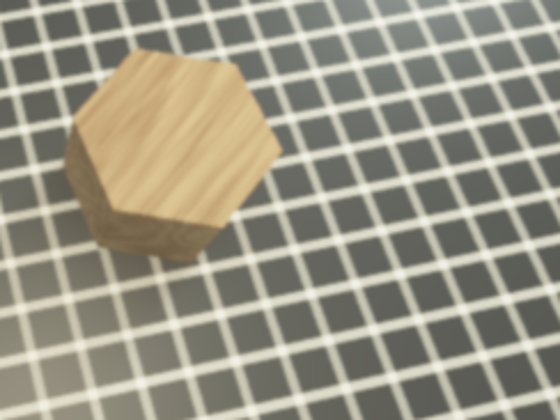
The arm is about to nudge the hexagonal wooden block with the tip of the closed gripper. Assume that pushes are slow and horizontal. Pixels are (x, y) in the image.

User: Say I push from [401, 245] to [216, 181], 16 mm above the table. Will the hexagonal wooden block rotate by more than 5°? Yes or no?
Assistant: No
